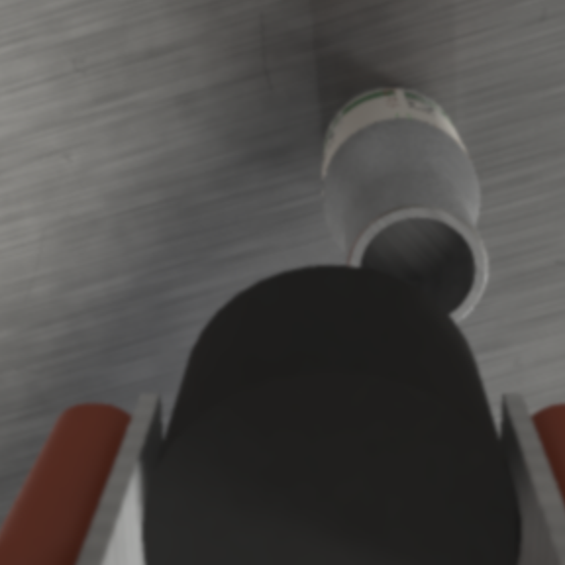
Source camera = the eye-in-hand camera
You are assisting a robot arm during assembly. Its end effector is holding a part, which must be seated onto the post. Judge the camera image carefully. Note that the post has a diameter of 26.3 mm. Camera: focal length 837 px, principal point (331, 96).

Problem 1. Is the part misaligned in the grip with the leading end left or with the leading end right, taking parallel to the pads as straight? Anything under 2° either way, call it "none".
none
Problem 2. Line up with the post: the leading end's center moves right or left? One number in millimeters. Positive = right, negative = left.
13.8
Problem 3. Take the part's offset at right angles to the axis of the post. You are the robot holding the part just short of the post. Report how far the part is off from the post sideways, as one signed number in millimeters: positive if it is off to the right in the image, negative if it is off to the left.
-13.8 mm
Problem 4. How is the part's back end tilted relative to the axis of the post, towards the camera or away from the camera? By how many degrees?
0°
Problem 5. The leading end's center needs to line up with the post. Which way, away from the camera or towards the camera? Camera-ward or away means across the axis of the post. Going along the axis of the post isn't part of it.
away
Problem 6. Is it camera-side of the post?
Yes.
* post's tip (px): (417, 271)
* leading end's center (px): (331, 401)
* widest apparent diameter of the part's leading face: 298 px
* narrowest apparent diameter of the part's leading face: 263 px
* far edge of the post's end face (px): (424, 332)
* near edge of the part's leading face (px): (311, 264)
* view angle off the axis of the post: 26°
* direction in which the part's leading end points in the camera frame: [0.00, -0.24, 0.97]
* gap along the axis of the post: 63.6 mm
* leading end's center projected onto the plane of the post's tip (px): (331, 193)
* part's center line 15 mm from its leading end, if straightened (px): (331, 500)
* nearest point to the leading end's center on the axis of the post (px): (474, 523)
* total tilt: 0°
